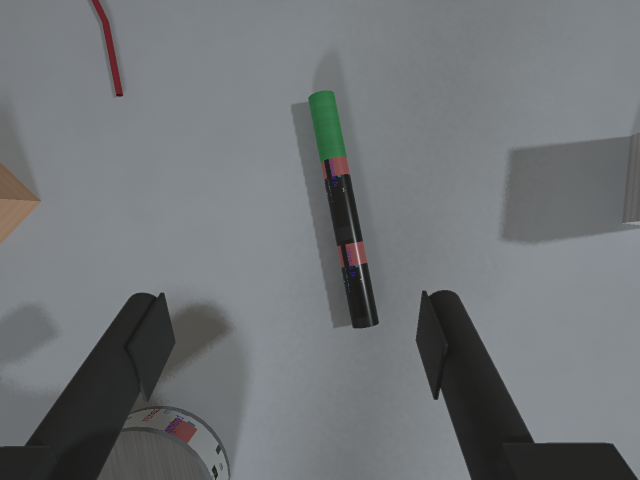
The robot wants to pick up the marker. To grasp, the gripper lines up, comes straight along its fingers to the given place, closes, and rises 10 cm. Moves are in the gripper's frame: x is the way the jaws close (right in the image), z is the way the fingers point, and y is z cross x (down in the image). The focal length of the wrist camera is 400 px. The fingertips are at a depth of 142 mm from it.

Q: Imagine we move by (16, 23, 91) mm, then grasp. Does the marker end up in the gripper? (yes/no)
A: yes

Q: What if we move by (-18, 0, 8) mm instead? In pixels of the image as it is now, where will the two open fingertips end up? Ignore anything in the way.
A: (130, 304) and (366, 302)

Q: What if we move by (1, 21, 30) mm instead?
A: (203, 311) and (400, 309)

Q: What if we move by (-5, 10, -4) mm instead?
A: (158, 348) and (405, 346)

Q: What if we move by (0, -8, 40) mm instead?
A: (198, 244) and (400, 242)

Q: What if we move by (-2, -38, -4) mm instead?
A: (138, 227) and (428, 224)

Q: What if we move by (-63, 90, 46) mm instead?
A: (115, 393) and (271, 392)

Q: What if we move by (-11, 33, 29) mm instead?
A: (180, 334) and (373, 333)
